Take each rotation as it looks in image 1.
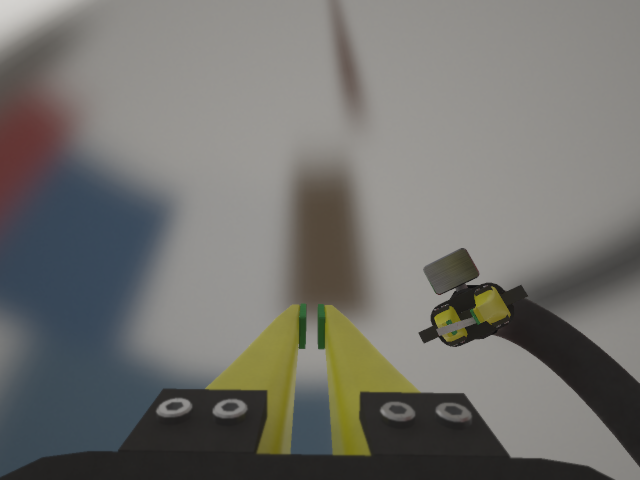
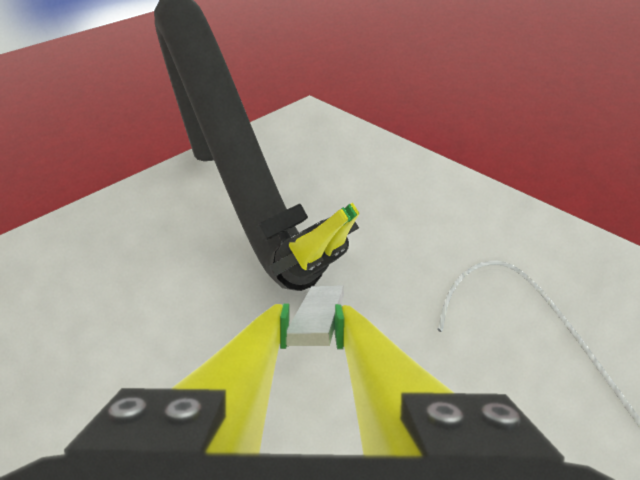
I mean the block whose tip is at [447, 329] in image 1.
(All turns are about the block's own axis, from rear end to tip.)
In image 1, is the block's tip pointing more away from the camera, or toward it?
Toward
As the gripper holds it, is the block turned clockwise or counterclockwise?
Clockwise
